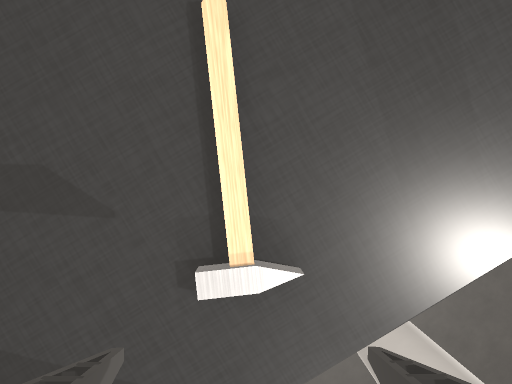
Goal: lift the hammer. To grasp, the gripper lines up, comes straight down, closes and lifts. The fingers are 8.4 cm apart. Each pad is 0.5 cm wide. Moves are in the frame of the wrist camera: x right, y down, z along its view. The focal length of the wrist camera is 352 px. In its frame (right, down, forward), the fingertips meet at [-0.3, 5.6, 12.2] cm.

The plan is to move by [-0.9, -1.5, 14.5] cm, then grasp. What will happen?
It's held firmly, and lifts cleanly.

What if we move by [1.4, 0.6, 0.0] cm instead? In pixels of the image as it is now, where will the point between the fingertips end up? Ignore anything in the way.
[287, 371]

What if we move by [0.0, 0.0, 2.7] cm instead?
[248, 324]

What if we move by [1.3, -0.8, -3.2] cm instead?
[293, 379]

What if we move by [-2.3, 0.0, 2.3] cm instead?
[192, 327]

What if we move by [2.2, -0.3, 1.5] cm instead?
[304, 328]

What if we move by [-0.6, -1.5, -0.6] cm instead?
[227, 317]

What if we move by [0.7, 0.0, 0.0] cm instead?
[266, 355]
